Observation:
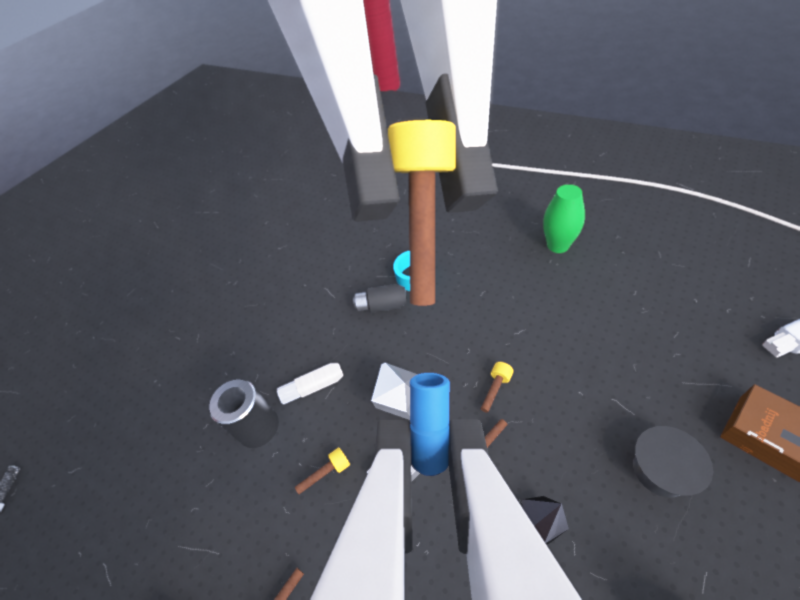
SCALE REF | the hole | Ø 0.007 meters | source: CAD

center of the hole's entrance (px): [429, 380]
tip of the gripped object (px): [422, 302]
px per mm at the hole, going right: 4.2
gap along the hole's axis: 19.5 mm
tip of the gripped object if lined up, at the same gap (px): [429, 302]
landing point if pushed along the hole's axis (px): [422, 380]
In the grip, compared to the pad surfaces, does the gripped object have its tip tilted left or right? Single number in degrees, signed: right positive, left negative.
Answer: -3
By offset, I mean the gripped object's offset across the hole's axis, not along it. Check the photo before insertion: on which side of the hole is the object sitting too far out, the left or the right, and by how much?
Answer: The left, 1.6 mm
